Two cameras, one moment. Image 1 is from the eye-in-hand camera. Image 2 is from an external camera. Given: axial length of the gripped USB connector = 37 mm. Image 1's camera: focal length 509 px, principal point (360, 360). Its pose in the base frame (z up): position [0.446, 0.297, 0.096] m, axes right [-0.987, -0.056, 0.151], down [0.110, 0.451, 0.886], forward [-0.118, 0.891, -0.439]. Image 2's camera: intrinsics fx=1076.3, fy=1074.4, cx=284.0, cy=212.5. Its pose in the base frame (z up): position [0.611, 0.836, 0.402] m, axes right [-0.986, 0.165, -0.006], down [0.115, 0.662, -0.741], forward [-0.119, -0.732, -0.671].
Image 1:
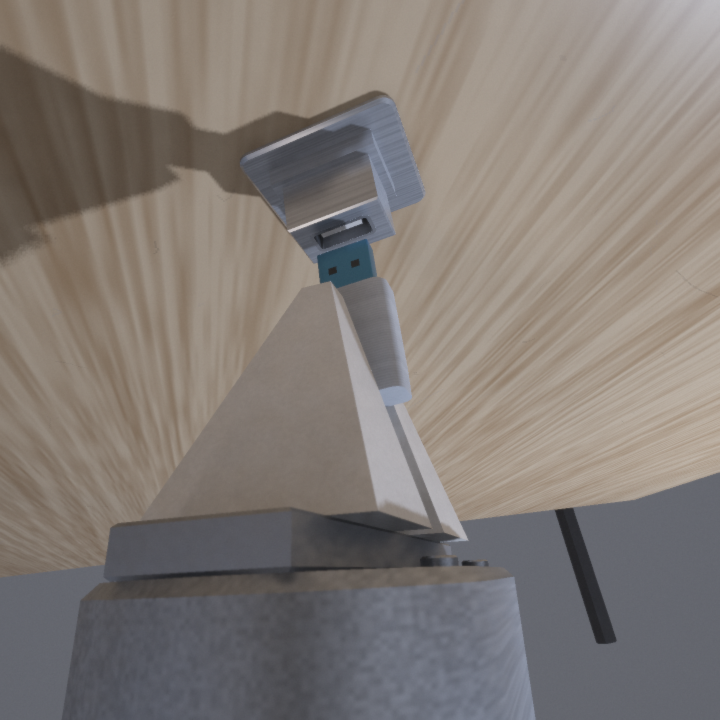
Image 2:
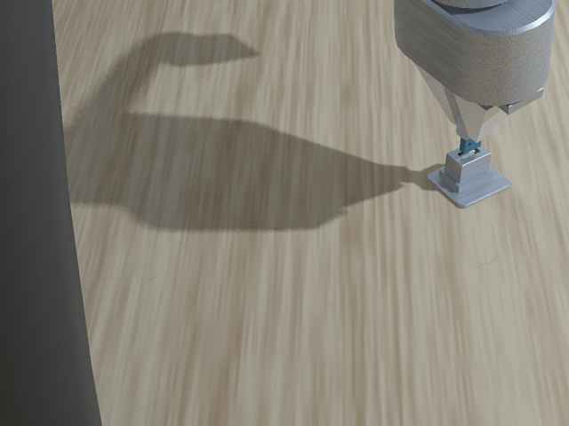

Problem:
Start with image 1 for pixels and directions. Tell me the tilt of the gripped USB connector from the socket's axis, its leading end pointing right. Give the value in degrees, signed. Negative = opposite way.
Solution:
1.5

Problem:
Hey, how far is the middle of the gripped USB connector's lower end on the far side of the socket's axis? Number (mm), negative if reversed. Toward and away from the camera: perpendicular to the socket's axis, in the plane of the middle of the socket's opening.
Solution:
1.3

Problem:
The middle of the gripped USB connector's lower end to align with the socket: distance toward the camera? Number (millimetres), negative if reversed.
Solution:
1.3

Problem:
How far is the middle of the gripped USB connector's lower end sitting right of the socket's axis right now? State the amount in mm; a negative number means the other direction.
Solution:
-0.4

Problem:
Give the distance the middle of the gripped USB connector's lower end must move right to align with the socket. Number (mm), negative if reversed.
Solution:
0.4

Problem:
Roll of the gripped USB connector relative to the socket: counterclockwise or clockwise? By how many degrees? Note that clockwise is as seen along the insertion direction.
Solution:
0.0°

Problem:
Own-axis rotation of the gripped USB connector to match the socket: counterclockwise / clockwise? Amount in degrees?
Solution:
0.0°

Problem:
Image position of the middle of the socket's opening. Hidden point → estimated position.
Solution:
(343, 233)

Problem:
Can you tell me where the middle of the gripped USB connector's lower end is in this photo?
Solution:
(344, 252)

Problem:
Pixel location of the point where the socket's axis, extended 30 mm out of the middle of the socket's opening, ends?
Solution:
(364, 350)

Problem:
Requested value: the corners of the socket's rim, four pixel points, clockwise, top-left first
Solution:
(313, 236), (365, 216), (373, 231), (322, 249)

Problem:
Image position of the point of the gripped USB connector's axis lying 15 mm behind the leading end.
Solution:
(352, 308)

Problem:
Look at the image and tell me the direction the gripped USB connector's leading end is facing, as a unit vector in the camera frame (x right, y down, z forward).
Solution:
[-0.12, -0.89, 0.45]

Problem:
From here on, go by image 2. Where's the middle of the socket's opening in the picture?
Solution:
(468, 152)

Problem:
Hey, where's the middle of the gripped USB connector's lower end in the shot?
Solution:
(470, 148)

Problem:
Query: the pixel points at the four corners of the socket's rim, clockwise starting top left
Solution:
(457, 154), (474, 146), (480, 151), (463, 159)

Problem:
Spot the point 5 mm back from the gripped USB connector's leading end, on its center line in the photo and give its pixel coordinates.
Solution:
(470, 141)

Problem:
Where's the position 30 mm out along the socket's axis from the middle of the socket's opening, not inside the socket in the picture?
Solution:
(475, 109)

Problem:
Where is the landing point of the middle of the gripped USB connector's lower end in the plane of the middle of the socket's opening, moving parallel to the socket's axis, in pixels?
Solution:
(469, 154)

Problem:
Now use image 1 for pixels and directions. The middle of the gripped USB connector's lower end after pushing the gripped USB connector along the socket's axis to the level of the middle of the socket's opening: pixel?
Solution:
(342, 237)
